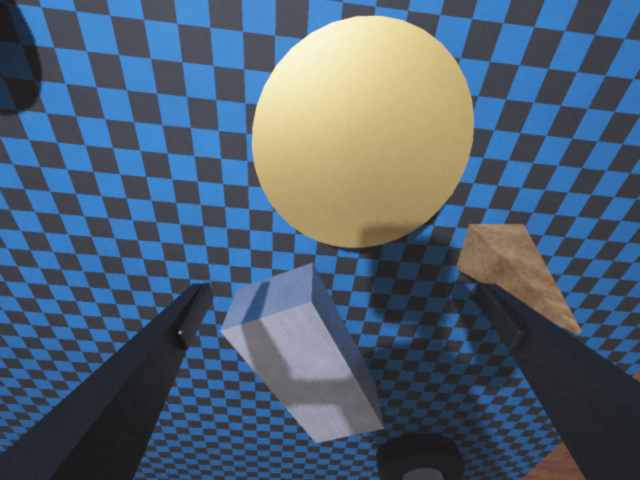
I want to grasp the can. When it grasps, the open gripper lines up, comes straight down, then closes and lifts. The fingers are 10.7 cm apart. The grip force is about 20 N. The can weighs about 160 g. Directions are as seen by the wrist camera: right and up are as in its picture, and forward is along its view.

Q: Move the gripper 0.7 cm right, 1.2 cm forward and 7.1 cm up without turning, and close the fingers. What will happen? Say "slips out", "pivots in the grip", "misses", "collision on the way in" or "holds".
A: holds

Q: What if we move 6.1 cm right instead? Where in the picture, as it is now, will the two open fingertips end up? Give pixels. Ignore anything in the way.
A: (362, 290) and (624, 289)
